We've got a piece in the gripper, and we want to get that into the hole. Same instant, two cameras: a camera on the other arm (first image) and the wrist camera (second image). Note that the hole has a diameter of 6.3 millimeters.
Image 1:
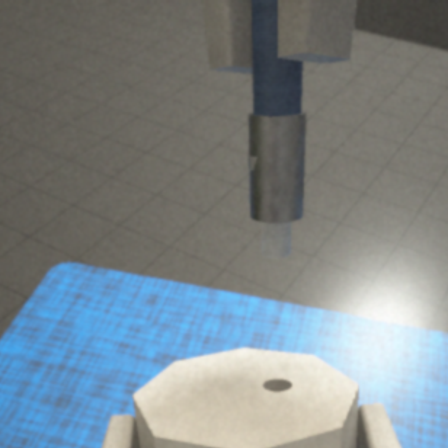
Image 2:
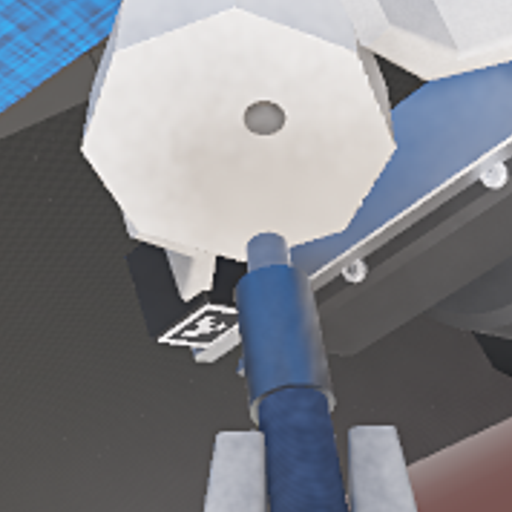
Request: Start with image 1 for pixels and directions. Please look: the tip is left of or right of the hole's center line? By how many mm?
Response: 0.3 mm right
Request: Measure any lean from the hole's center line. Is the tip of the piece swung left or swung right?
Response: It's swung left.
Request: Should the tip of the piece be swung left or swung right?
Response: It should be swung right.
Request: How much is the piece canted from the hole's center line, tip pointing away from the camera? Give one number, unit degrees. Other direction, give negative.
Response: 8
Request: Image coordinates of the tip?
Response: (276,253)
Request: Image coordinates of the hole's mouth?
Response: (277,385)
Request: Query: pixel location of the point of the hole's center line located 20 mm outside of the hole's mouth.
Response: (275,293)
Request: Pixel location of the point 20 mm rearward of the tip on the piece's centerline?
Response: (277,143)
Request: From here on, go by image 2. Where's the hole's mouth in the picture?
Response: (264,118)
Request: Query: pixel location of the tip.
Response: (266,246)
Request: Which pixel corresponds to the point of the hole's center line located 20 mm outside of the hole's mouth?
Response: (265,208)
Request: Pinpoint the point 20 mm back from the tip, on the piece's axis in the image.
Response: (287,373)
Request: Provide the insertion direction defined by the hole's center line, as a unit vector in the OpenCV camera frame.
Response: [-0.03, -0.73, 0.69]
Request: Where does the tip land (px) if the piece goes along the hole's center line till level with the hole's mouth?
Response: (264,115)
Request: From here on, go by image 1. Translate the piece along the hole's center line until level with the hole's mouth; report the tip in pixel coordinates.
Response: (278,384)
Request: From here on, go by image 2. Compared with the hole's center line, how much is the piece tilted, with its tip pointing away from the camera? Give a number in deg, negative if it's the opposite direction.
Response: -5
